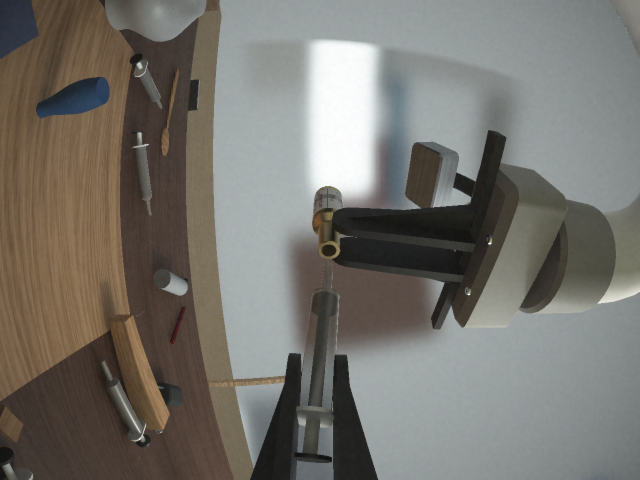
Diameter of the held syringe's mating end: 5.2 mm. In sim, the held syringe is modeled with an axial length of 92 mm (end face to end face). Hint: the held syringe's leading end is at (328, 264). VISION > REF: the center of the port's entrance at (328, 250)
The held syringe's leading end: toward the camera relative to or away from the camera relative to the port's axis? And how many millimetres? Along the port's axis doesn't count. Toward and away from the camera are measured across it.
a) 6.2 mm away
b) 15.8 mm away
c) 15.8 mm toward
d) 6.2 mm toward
a

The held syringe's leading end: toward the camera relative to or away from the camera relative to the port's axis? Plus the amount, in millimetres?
6.2 mm away

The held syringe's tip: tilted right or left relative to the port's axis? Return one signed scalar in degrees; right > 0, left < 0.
4

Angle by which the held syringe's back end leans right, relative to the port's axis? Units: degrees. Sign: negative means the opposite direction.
-4

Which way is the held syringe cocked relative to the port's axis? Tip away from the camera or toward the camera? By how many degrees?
6° toward

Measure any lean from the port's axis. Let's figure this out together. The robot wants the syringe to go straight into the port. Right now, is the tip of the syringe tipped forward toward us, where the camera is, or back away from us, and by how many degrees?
Forward toward us, 6 degrees.

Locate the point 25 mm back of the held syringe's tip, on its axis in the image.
(324, 304)

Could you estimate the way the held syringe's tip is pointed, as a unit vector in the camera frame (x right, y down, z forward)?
[0.08, -0.65, 0.76]

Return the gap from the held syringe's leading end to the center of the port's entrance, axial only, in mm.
3.1

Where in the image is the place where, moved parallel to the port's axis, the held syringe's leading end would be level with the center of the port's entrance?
(328, 260)
